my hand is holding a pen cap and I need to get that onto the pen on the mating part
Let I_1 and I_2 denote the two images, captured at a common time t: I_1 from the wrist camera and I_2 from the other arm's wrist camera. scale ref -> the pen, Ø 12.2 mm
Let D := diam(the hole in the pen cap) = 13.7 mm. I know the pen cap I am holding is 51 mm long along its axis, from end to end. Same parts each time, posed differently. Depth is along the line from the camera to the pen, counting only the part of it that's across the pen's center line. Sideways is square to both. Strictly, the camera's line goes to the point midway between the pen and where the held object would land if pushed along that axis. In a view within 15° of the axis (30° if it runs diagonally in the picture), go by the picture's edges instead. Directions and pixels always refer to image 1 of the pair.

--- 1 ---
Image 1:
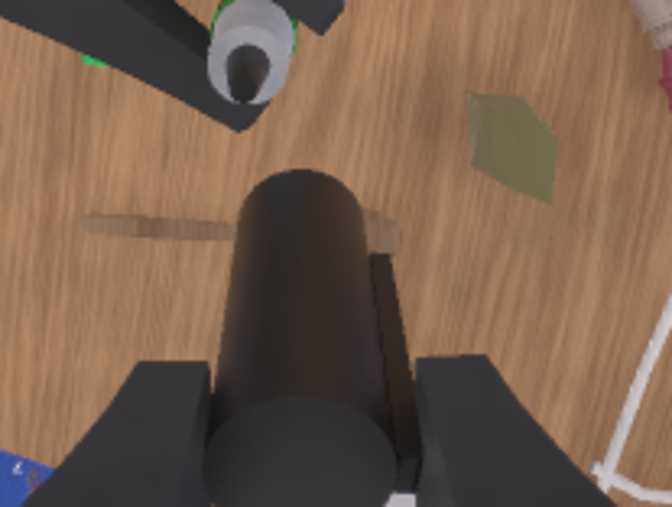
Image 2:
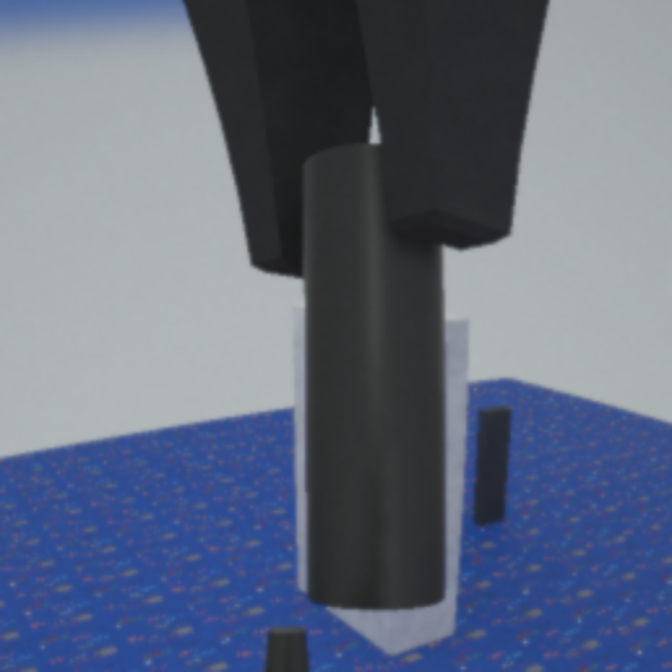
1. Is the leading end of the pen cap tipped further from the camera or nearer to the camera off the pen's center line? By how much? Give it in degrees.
0 degrees
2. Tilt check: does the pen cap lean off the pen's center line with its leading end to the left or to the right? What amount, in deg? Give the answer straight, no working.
0 degrees
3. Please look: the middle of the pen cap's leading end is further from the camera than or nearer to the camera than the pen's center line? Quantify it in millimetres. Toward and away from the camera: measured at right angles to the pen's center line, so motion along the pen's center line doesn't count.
Further, 17.9 mm
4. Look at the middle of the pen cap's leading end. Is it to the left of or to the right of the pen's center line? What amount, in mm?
Right, 8.6 mm
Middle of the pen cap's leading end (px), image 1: (300, 226)

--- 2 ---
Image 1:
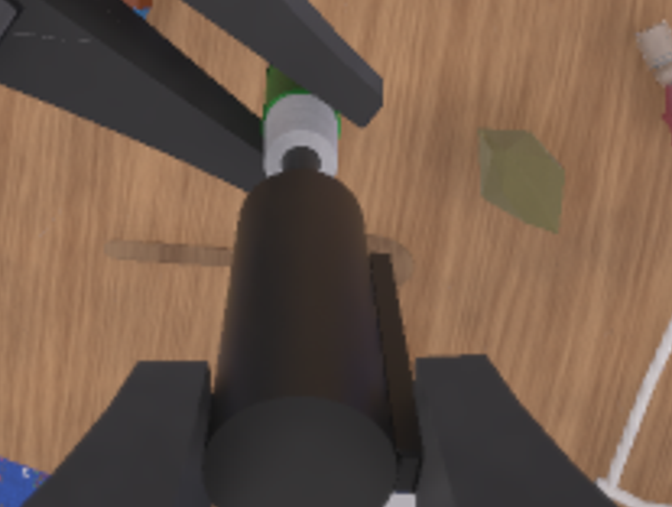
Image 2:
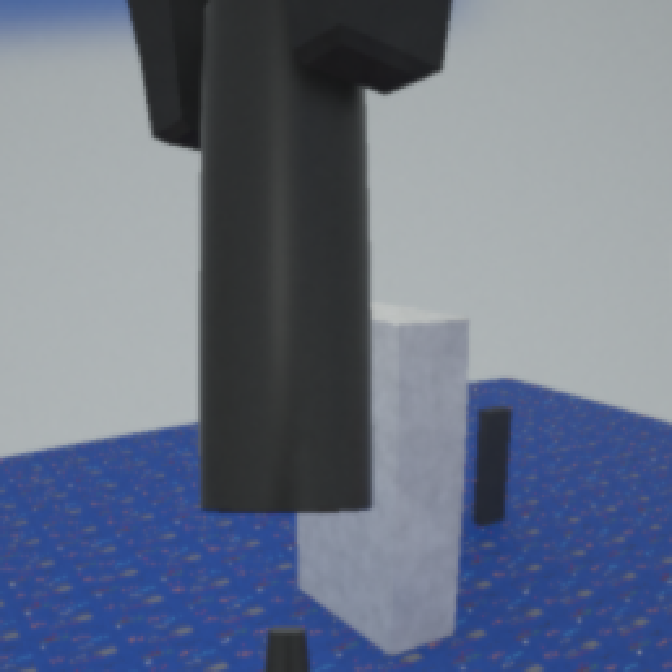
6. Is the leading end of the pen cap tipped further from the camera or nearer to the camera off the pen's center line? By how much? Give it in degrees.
0 degrees
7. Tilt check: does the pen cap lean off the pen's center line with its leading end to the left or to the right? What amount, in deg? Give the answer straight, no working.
0 degrees
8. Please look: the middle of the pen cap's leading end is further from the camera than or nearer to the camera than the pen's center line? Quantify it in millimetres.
0.0 mm
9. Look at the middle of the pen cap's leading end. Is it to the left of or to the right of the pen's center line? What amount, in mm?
0.0 mm
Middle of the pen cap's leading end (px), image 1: (300, 226)

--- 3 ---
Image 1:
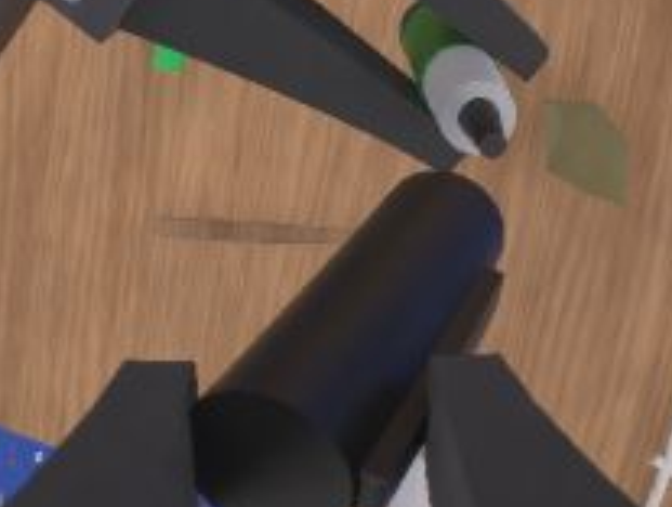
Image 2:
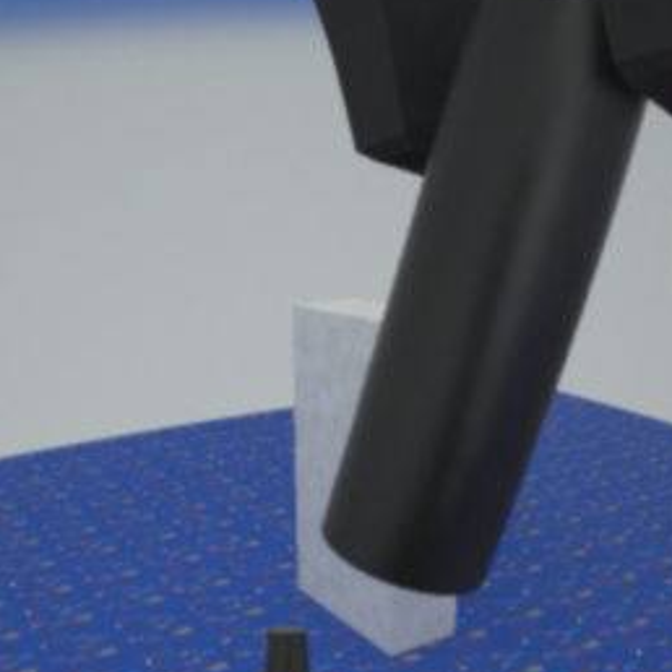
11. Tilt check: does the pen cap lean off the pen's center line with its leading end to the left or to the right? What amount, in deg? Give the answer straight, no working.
Right, 22 degrees
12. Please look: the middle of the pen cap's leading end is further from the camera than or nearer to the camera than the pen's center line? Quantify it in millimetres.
Further, 5.0 mm
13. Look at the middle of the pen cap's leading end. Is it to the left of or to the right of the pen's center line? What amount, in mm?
Left, 9.9 mm
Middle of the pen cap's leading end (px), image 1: (442, 229)

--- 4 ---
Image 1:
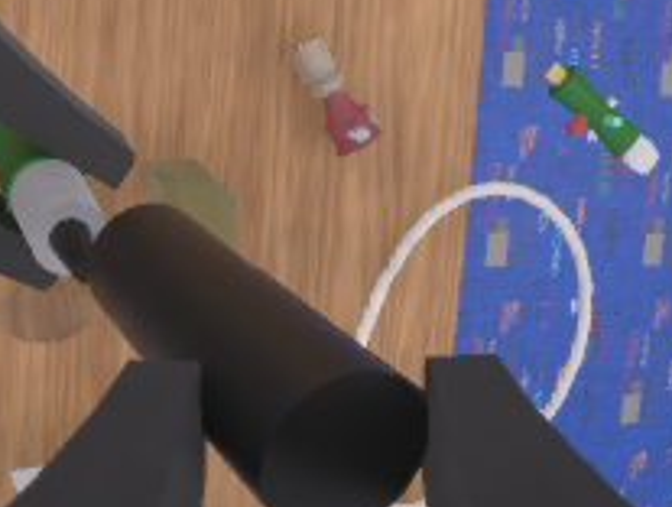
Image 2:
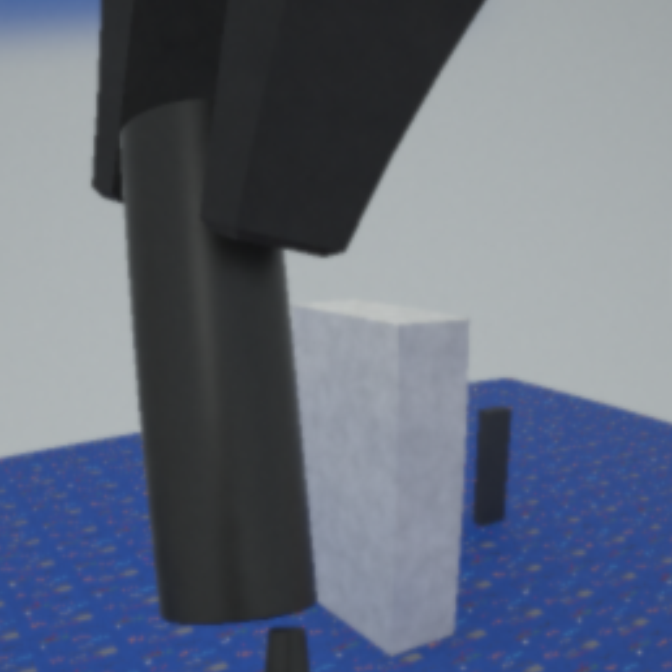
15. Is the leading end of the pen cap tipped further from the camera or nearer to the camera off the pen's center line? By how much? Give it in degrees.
Further, 2 degrees
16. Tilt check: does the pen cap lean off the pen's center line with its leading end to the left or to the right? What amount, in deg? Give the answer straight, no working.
Left, 5 degrees
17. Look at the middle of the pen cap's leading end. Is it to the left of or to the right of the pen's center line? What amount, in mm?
Right, 7.2 mm
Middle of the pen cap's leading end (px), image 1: (147, 263)

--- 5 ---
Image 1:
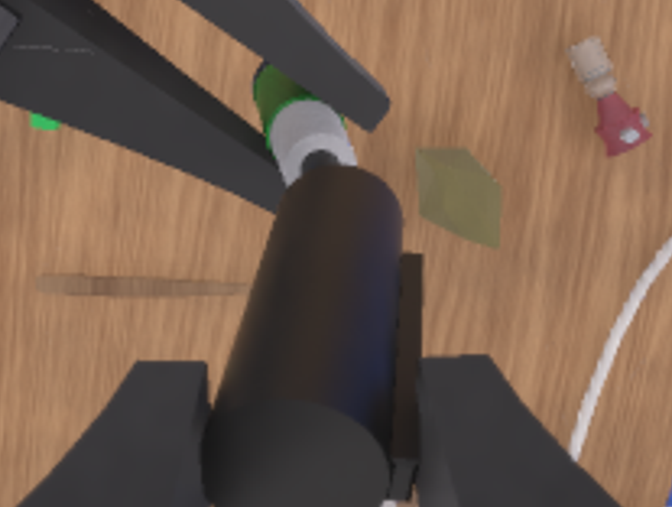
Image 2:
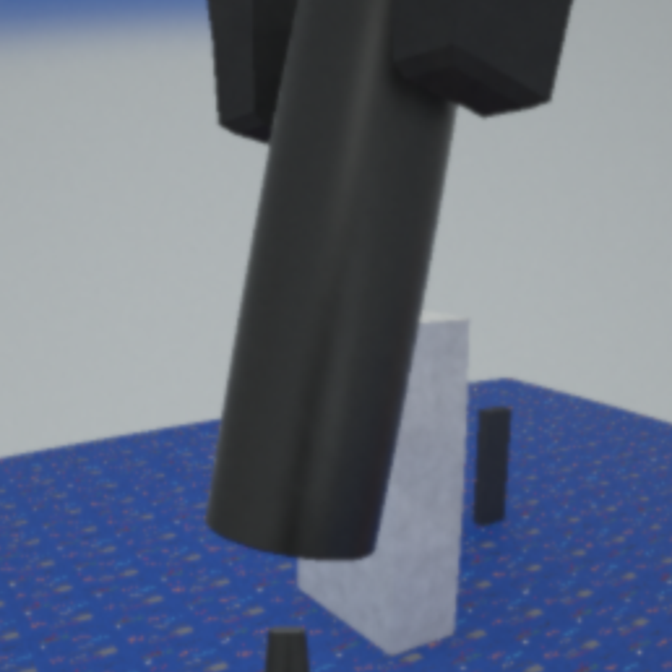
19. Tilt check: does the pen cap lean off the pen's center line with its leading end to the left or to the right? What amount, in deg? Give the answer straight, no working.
Right, 13 degrees
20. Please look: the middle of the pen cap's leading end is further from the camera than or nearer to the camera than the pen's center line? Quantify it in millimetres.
Further, 0.2 mm
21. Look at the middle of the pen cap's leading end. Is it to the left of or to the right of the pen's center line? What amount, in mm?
Left, 0.3 mm
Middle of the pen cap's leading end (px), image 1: (339, 222)
